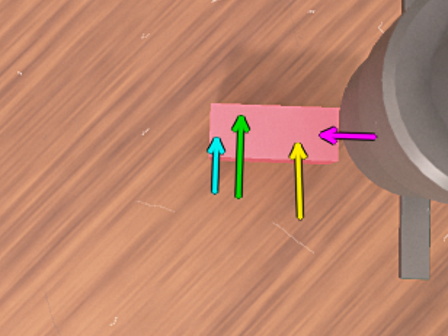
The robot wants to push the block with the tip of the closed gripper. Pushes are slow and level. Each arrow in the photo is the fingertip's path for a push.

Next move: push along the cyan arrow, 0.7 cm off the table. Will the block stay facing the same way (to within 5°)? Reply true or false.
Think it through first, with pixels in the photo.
The push goes from (214, 191) to (216, 139).
In the photo, it goes mostly up.
The center of mass is at (271, 135).
The push's line passes left of the center of mass.
Pushing up, left of the center of mass, turns it clockwise.
Answer: false
